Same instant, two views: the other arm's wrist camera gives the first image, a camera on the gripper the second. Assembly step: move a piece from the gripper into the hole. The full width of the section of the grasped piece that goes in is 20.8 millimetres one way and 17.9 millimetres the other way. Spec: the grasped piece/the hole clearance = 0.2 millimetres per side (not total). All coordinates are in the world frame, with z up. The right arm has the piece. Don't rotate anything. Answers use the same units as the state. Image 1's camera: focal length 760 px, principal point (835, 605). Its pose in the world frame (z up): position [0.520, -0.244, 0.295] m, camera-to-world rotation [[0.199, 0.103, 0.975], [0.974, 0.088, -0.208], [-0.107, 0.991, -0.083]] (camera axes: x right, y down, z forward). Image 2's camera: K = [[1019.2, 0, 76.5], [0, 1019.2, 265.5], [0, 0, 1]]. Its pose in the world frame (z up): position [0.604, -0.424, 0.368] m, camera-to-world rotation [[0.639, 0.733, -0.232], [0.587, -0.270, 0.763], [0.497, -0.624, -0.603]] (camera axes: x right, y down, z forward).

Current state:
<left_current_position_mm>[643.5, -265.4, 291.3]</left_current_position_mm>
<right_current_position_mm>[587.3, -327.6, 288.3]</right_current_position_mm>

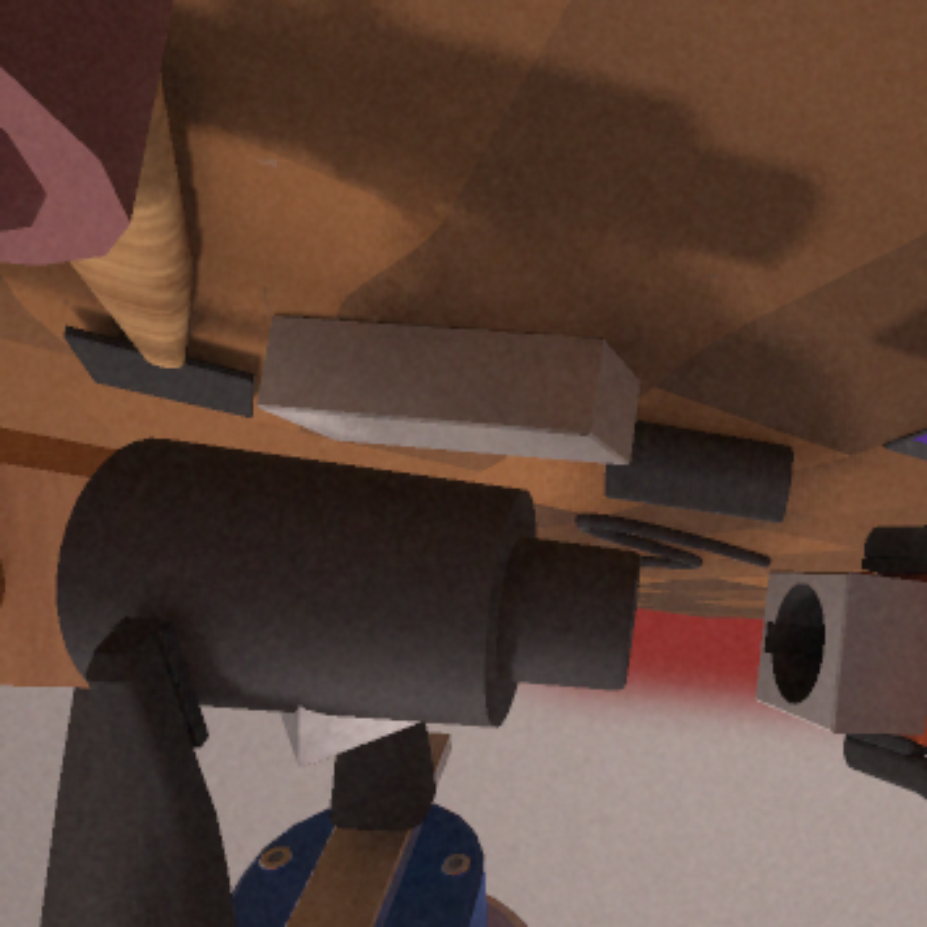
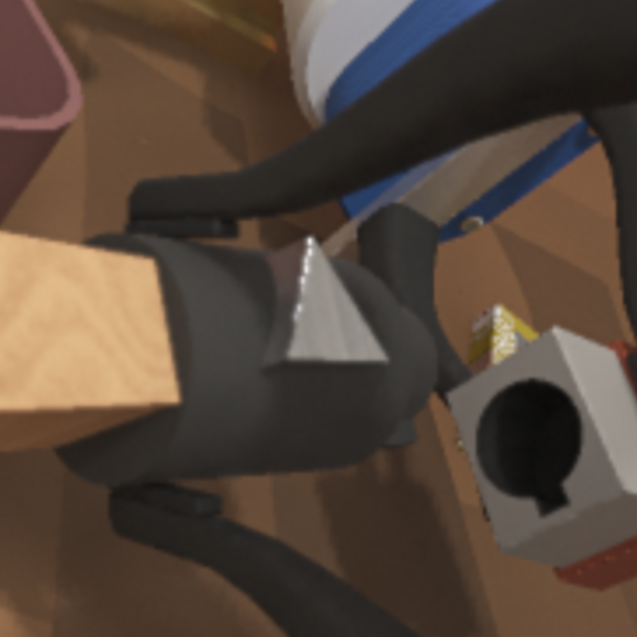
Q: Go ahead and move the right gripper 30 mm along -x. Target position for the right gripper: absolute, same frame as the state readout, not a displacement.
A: [557.3, -327.6, 288.3]
